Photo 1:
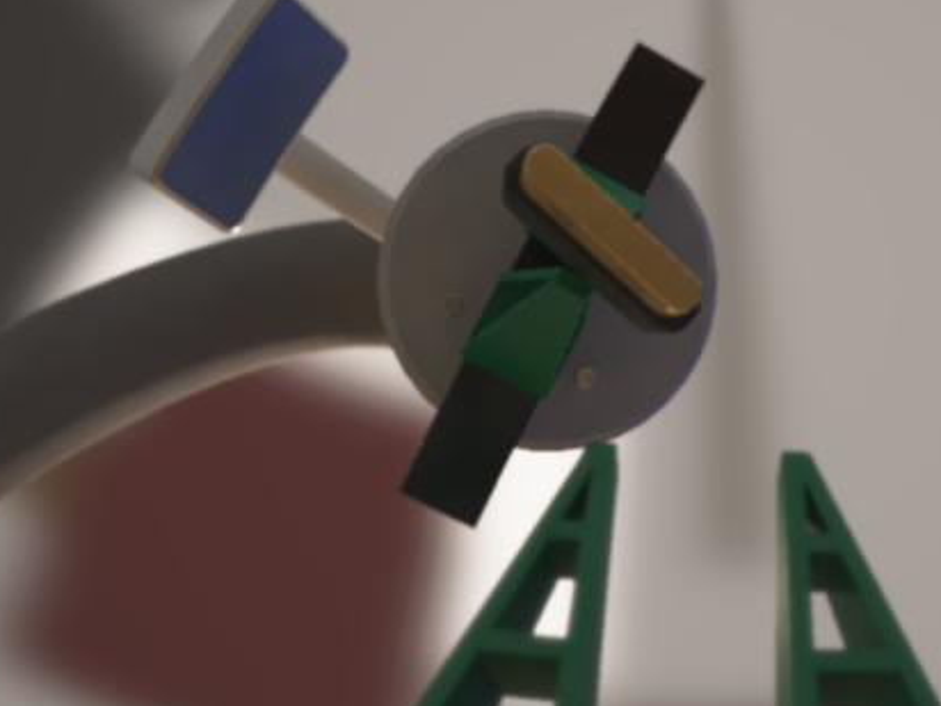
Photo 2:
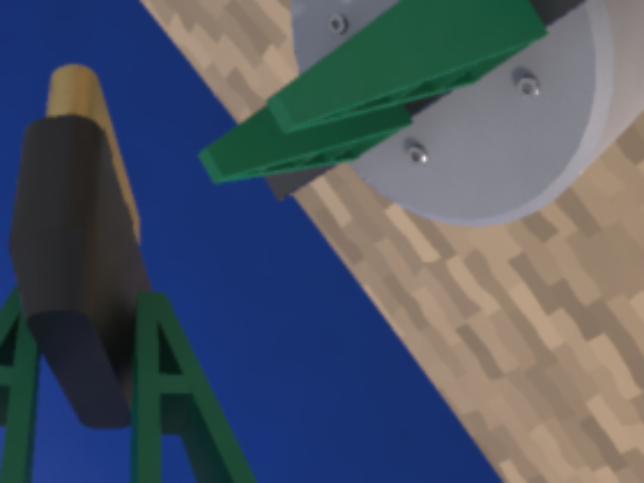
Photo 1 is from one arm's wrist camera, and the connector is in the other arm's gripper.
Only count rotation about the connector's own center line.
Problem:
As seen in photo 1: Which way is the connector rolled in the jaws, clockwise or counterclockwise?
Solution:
Clockwise
